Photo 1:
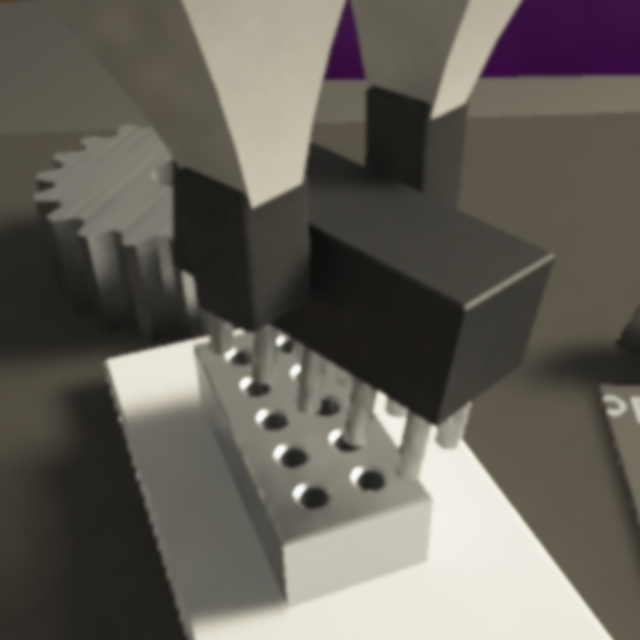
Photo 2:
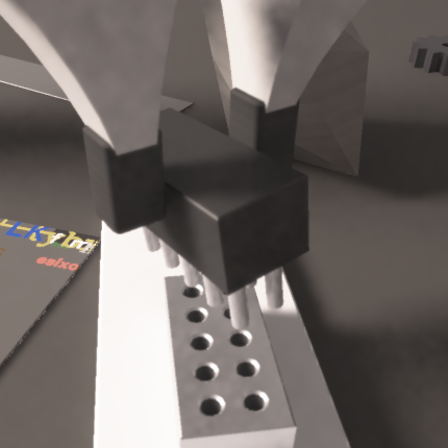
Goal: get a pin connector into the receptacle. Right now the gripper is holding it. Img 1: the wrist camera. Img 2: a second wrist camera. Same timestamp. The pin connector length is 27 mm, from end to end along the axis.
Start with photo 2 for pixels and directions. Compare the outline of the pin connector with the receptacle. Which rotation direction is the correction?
Clockwise
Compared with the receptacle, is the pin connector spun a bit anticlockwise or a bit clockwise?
anticlockwise
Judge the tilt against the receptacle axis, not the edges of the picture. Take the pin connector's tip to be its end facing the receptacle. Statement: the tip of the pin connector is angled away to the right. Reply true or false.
true
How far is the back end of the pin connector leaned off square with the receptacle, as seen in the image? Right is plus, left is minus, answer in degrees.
-8°
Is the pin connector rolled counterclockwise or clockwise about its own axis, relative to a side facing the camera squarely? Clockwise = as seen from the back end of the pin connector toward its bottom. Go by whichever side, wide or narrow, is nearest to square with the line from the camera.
counterclockwise
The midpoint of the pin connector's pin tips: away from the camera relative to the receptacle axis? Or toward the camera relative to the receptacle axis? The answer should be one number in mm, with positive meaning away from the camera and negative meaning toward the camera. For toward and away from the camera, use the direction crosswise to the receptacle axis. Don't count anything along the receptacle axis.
9
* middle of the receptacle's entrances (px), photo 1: x=300, y=412
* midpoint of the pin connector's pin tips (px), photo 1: x=328, y=393
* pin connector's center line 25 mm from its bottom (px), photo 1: x=354, y=216
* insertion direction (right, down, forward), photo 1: [-0.01, 0.77, 0.64]
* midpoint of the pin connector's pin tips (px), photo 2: x=209, y=273
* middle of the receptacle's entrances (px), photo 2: x=220, y=339
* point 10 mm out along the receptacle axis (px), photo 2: x=221, y=303
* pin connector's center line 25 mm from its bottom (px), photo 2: x=191, y=162
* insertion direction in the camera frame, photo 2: [-0.01, 0.77, 0.64]
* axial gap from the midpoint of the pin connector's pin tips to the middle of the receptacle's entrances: 10 mm
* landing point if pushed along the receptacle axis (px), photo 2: x=209, y=310
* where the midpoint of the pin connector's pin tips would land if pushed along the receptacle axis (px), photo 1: x=330, y=450
